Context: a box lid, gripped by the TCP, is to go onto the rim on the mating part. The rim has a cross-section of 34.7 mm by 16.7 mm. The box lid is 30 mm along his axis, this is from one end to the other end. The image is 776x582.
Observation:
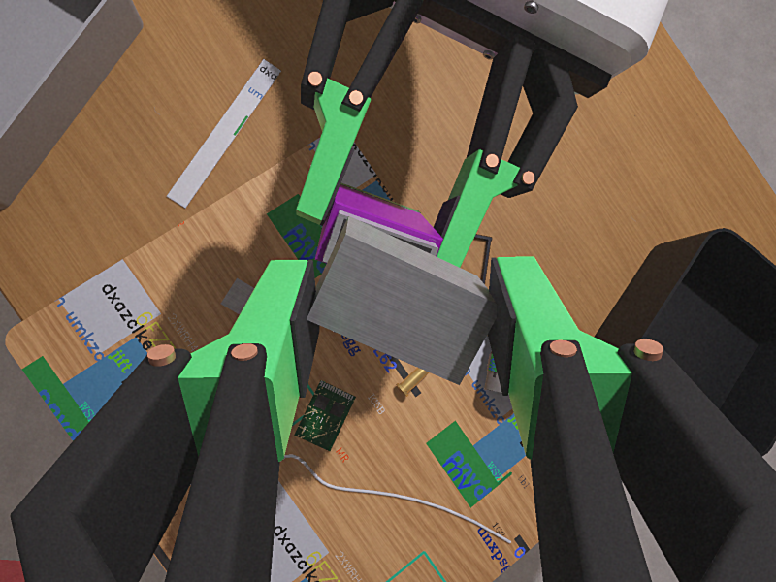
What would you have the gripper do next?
Twist the box lid 6° anticlockwise, as seen from its rear end. Shift the box lid 2.8 mm to the left and 1.3 mm toward the top of the picture. Then slide it straight on.

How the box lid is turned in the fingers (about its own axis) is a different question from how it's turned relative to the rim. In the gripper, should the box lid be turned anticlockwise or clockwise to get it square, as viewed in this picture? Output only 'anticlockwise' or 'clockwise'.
anticlockwise

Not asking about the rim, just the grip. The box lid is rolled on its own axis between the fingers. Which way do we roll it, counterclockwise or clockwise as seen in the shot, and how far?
Counterclockwise, 27°

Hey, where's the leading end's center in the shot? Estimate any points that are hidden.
(397, 280)

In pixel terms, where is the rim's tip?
(380, 254)

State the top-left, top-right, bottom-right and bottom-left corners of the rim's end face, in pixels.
(339, 213), (438, 248), (420, 294), (322, 261)

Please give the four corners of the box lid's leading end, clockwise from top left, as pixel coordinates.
(348, 215), (477, 275), (442, 341), (316, 285)

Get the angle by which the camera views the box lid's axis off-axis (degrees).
15°

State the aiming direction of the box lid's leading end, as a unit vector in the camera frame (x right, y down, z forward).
[-0.05, -0.26, 0.96]

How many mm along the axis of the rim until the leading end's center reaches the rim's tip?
Can't tell exactly from nearly end-on: roughly 12 to 32 mm. A side view would settle it.

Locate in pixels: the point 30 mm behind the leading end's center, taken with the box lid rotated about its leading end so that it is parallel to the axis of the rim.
(408, 314)

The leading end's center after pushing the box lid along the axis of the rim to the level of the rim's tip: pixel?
(389, 258)
